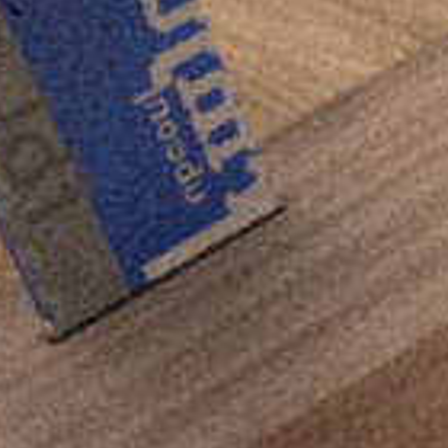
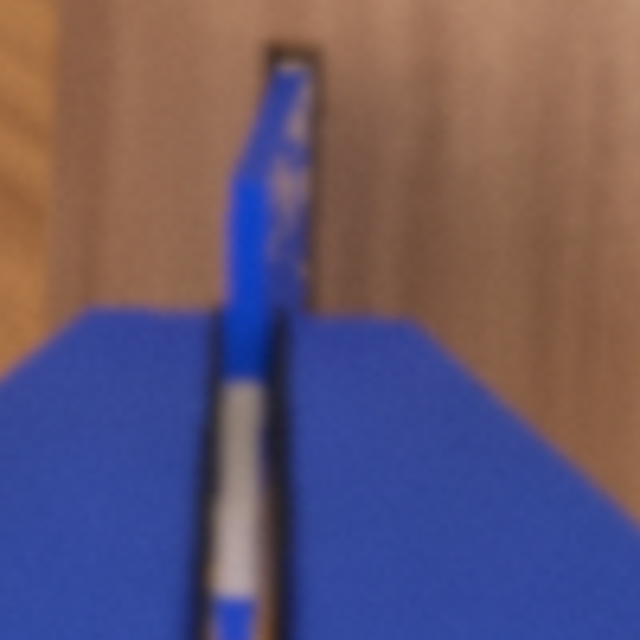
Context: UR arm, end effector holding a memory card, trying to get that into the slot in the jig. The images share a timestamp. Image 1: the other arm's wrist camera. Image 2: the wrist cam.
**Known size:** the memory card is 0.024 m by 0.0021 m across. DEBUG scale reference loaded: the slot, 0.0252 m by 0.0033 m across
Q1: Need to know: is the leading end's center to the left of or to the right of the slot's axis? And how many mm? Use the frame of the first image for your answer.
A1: left, 0.3 mm

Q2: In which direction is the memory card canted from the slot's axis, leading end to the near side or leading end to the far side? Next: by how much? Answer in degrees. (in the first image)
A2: 0 deg

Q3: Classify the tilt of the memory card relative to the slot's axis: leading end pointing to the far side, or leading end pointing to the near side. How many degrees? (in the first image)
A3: 0 deg
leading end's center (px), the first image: (166, 268)
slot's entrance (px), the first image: (169, 267)
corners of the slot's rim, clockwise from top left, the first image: (42, 334), (276, 197), (293, 202), (58, 342)
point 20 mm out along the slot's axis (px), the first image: (76, 58)
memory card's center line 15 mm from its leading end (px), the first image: (96, 113)
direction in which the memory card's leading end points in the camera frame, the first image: [0.31, 0.78, 0.55]
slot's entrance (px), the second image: (286, 233)
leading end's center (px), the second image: (289, 241)
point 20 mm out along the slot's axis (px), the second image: (260, 330)
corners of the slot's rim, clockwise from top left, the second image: (269, 47), (316, 50), (304, 422), (256, 418)
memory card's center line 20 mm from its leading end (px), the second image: (262, 338)
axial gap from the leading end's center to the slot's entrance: 0.2 mm
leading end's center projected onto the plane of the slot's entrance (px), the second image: (289, 240)
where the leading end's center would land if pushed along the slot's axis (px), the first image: (166, 270)

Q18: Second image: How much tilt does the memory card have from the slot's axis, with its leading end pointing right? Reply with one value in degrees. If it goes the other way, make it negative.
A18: 0
